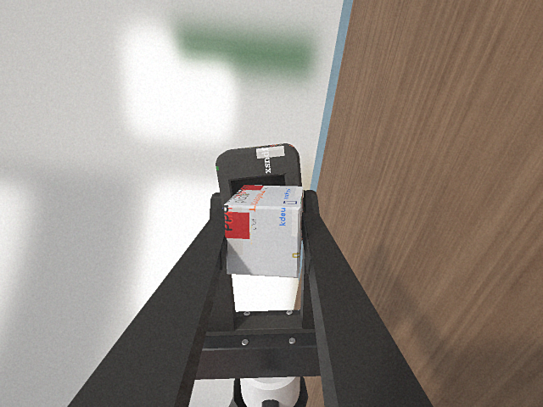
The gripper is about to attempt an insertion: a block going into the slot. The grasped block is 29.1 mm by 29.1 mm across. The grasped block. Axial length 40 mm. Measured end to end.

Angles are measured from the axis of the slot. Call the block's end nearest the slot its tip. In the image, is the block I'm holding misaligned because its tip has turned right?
Yes

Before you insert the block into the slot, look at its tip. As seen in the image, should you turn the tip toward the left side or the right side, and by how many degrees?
The left side, 7 degrees

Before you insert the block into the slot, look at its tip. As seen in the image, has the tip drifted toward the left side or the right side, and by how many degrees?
The right side, 7 degrees

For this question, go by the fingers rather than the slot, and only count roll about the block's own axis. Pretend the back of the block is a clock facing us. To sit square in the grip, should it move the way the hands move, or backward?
It should move the way the hands move, 3°.

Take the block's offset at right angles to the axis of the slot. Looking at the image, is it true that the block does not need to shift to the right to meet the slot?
Yes

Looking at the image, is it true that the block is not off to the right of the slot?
No

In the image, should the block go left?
Yes

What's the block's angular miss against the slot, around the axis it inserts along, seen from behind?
6 degrees clockwise

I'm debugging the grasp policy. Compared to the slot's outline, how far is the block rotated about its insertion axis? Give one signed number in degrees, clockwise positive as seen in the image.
6°
